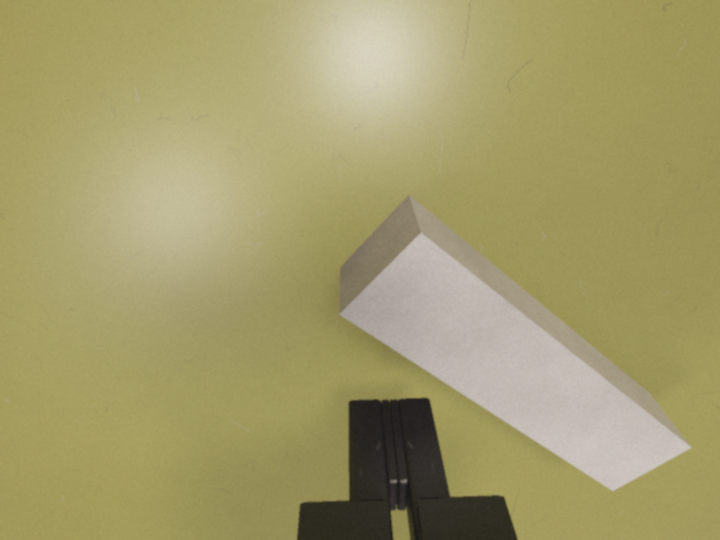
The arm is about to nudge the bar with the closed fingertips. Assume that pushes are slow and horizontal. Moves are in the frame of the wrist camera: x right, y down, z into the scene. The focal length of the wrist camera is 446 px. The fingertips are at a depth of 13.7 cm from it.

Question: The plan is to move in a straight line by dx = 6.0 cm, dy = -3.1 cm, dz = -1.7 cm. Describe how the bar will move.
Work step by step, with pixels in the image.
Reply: The push goes from [388, 413] to [616, 319].
In the image, it goes mostly right.
The center of mass is at [523, 361]. Projected to the push's height, it's at [531, 377].
The push's line passes above the center of mass.
Pushing right, above the center of mass, turns it clockwise.
Answer: It slides, and turns clockwise by about 45° (seen from above).

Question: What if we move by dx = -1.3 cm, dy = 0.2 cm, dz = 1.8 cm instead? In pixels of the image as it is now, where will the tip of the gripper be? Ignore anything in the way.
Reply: [346, 402]

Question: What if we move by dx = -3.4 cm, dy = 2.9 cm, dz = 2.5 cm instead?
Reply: [291, 471]

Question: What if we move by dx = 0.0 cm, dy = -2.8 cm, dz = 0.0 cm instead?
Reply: [388, 321]

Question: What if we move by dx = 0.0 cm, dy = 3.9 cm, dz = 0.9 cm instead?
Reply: [387, 522]
